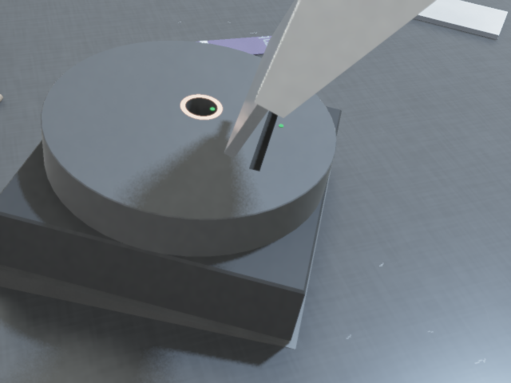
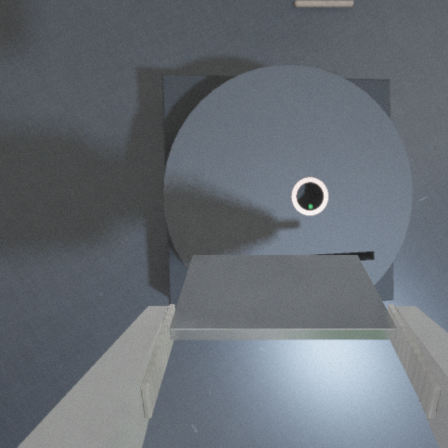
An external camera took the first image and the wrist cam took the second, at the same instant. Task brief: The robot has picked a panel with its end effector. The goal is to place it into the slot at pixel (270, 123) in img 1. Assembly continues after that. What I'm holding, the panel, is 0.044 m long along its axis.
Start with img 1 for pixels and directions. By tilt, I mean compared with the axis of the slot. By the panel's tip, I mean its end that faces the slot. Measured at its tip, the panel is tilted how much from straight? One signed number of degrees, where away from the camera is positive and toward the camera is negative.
+12°
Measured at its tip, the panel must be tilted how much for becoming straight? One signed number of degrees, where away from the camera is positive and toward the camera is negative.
-12°
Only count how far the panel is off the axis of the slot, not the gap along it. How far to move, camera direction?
24.1 mm away from the camera.
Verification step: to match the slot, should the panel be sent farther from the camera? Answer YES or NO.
YES
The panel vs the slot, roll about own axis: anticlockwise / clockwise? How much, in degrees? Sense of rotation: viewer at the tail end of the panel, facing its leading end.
0°
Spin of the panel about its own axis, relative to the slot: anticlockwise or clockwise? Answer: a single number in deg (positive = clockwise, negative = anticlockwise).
0
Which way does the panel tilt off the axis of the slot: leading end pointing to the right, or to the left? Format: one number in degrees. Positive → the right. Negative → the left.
-18
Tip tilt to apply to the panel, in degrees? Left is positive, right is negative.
-18°
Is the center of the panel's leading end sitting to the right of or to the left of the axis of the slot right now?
left
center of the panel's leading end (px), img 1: x=252, y=95
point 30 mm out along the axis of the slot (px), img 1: x=281, y=65
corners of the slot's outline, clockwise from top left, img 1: x=278, y=83, x=287, y=85, x=259, y=171, x=248, y=168
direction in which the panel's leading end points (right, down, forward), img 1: [-0.41, 0.50, 0.76]
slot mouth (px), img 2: x=311, y=259
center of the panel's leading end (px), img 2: x=275, y=259
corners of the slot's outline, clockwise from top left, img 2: x=244, y=258, x=374, y=251, x=374, y=259, x=244, y=267
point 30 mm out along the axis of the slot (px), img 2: x=334, y=272
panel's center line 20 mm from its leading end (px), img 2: x=278, y=287
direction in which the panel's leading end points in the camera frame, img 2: [0.00, -0.34, 0.94]
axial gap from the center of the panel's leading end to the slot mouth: 29.1 mm
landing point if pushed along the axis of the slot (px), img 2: x=262, y=248
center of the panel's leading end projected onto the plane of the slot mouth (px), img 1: x=242, y=153
